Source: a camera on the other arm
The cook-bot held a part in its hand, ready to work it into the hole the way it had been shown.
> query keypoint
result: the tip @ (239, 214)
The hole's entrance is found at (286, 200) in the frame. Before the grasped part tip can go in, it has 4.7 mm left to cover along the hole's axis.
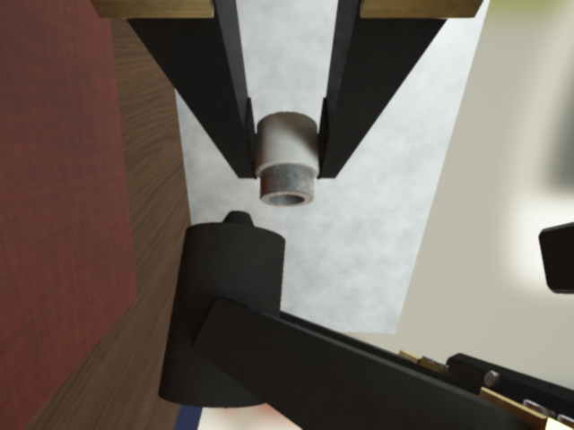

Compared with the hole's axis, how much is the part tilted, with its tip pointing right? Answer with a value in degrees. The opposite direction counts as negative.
4

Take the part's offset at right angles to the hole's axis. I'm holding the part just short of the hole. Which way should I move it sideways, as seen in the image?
Right.

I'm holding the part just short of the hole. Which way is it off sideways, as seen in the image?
Left.

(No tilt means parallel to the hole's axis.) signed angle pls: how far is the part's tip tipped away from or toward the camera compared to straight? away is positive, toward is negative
+5°

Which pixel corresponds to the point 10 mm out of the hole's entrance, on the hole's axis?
(286, 232)

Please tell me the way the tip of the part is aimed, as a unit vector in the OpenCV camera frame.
[0.07, -0.94, 0.33]

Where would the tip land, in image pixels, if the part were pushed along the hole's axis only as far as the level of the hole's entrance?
(240, 198)

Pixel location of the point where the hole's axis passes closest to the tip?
(286, 215)

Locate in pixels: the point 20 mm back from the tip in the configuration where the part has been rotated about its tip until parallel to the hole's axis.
(236, 284)
